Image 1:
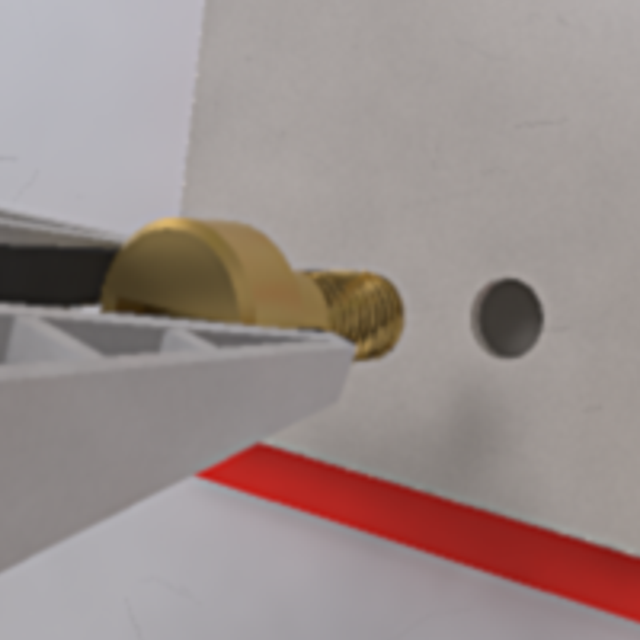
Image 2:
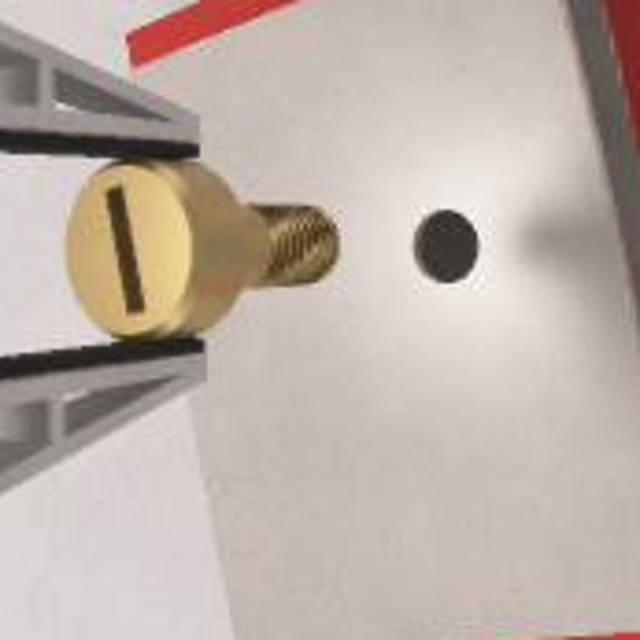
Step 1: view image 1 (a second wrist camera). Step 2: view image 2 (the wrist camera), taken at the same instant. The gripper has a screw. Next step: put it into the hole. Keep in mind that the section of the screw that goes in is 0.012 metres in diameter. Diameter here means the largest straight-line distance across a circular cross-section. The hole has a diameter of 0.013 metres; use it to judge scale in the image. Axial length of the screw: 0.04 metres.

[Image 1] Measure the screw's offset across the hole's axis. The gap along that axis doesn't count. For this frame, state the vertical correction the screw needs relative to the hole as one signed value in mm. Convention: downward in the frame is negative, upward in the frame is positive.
-1.1 mm

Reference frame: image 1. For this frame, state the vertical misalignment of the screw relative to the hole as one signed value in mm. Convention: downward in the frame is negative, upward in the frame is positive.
+1.1 mm

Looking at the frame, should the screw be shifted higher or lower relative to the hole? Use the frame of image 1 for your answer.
Lower

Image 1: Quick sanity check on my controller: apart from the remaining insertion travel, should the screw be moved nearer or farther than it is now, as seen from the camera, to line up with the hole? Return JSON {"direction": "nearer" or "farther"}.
{"direction": "farther"}

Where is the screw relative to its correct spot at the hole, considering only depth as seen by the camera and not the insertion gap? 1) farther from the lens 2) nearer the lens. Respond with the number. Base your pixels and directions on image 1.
2

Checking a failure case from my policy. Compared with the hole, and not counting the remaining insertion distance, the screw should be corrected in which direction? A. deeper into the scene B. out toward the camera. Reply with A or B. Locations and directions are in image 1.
A
